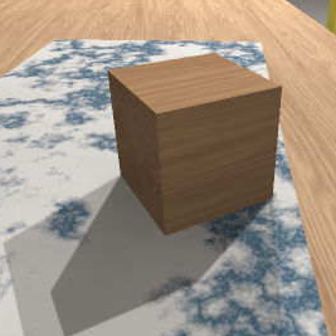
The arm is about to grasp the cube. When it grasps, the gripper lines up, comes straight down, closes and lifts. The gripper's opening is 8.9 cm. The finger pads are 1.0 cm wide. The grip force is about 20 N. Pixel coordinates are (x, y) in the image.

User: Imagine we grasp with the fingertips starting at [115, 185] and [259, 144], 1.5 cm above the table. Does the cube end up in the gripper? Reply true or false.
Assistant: true
